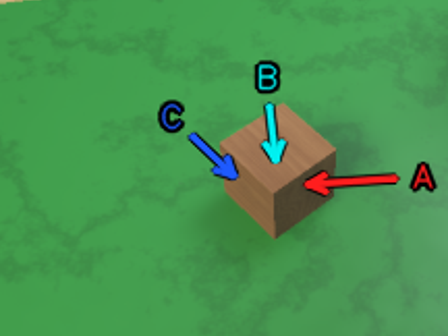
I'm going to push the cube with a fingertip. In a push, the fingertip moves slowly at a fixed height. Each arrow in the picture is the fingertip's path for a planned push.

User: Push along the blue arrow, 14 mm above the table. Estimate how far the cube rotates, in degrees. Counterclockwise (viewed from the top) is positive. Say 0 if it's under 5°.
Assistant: 26
